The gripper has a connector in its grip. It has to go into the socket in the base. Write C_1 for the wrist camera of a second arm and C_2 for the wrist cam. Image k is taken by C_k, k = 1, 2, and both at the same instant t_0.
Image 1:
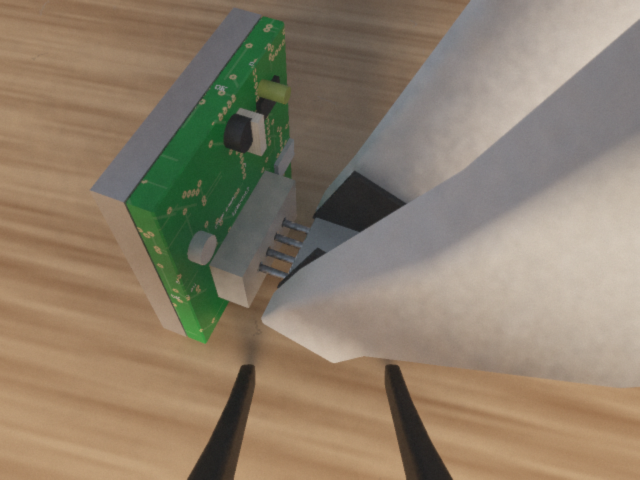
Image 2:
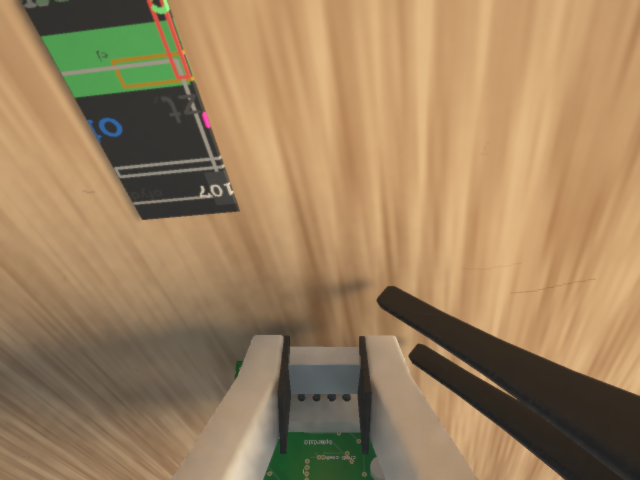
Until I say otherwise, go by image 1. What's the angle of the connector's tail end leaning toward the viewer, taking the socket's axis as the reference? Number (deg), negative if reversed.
0
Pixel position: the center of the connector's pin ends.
x=272, y=244
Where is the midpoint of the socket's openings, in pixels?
x=272, y=243
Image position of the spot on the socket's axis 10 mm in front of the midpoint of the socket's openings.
x=306, y=256
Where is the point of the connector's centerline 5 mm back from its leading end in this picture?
x=290, y=250
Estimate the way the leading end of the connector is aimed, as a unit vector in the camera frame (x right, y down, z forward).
[-0.93, -0.32, 0.19]
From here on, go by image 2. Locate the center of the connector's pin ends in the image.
x=324, y=396
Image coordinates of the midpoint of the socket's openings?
x=324, y=397
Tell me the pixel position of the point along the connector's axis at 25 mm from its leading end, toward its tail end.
x=324, y=359
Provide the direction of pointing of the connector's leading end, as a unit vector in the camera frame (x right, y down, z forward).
[0.00, 0.67, 0.74]
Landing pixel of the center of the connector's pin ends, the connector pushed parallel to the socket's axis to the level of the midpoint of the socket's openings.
x=324, y=396
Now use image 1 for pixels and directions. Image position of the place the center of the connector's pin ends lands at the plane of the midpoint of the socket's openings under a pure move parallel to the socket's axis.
x=272, y=244
